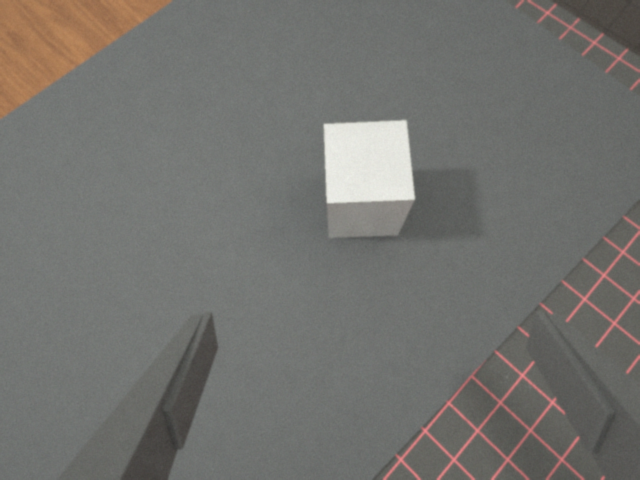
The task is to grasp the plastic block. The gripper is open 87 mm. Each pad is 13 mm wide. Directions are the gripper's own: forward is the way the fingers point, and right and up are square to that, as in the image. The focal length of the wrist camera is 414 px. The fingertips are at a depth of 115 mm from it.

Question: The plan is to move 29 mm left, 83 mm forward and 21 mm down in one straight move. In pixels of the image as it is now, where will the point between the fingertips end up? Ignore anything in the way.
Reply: [295, 249]

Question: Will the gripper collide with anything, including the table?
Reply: No

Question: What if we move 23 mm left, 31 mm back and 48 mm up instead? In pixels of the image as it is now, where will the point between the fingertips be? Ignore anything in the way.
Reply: [249, 221]

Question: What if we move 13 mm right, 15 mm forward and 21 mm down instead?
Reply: [404, 349]

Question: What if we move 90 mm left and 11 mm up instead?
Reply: [39, 296]

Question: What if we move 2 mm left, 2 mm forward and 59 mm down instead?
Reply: [358, 456]

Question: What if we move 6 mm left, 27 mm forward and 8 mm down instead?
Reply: [346, 295]

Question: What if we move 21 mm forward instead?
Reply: [365, 287]

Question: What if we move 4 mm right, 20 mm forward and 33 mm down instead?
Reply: [373, 364]
